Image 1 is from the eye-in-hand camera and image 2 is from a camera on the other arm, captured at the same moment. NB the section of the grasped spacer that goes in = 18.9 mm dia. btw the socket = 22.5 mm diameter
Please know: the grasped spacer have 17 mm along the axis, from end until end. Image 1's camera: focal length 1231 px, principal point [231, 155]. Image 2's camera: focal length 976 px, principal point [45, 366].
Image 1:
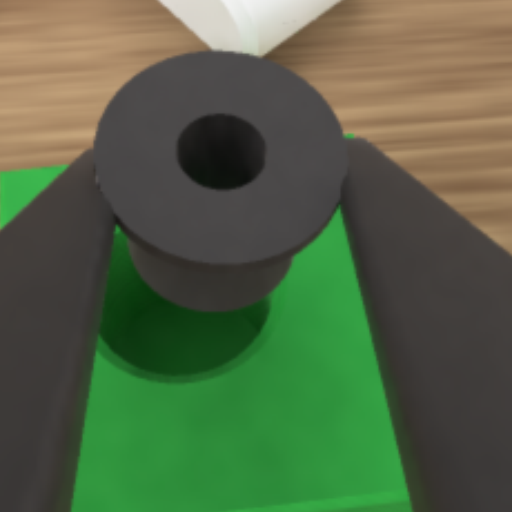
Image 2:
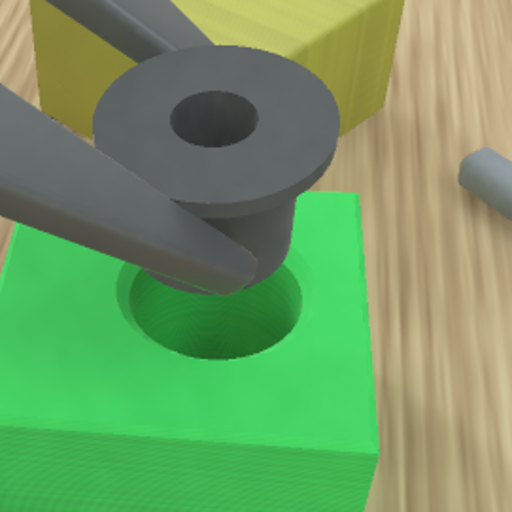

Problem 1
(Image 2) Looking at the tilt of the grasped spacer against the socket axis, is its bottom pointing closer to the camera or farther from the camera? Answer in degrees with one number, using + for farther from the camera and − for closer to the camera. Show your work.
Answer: Bottom at [209, 234]
10 mm back along its center line: [211, 170]
If it were straight, that would be at [212, 165]
The difference has a component of 4.7 px closer to the camera
At about 5.53 px/mm, that's 4.7 / 5.53 = 0.8 mm
Its rear end leans asin(0.8 / 10) = 5° that way, so its bottom points farther from the camera
Answer: +5
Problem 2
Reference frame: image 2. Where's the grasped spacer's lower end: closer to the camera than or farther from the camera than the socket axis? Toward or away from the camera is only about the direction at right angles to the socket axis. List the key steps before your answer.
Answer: Image 2: bottom at [209, 234], socket at [215, 287]
Image 1: bottom at [212, 235], socket at [179, 282]
Let g be the gap along the axis, d the offset away from image 2's camera, and s the offset to the right in image 2
s ≈ -1.1 mm
In image 2 it looks 6.2 mm out along the axis: 0.73 g + 0.69 d = 6.2
In image 1 it looks 4.2 mm across the axis (right is positive): -1.0 d = 4.2
Solving: g = 12.5 mm, d = -4.2 mm
Answer: closer
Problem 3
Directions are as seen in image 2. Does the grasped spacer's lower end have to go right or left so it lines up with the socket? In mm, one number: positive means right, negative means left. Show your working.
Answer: Bottom at [209, 234], socket at [215, 287]
Gap along the axis ≈ 12.5 mm
Pushed straight in, it lands at [205, 309]
Its miss has a component of 8.5 px left
Scale that way ≈ 7.85 px/mm
Offset = 8.5 / 7.85 = 1.1 mm
Answer: +1.1
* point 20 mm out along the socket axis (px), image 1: [169, 197]
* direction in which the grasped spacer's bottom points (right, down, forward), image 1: [-0.07, 0.54, 0.84]
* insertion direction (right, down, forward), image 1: [0.02, 0.54, 0.84]
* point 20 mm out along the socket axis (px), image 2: [222, 161]
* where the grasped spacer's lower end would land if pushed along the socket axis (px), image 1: [215, 286]
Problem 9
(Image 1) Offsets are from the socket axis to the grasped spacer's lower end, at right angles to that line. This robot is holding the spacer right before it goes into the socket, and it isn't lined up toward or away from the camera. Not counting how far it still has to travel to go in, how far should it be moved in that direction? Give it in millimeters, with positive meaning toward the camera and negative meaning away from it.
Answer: -0.9 mm
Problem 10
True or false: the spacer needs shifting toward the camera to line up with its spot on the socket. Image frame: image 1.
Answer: False
